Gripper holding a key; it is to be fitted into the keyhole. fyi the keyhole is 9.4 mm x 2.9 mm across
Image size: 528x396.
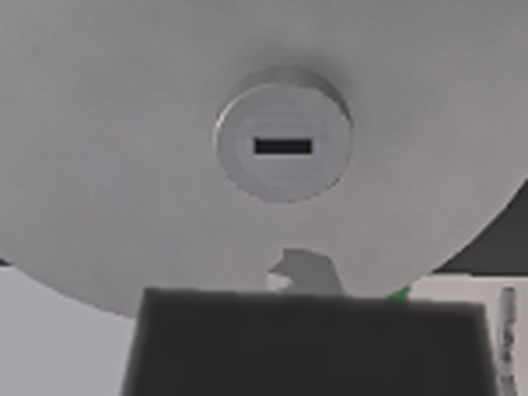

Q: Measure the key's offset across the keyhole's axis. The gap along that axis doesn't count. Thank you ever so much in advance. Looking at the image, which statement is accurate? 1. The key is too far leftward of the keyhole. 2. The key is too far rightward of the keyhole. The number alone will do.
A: 2
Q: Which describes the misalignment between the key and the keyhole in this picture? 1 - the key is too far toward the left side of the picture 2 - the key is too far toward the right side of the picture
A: 2
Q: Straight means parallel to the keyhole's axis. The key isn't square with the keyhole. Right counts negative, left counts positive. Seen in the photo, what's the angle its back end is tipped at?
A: -8°
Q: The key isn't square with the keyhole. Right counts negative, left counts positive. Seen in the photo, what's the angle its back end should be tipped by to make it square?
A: 8°
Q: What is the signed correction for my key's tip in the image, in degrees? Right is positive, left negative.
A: 8°
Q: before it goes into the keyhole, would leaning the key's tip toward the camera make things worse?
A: no
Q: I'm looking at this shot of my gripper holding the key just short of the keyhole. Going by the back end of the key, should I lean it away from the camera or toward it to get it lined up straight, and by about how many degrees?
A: Away from the camera, 10°
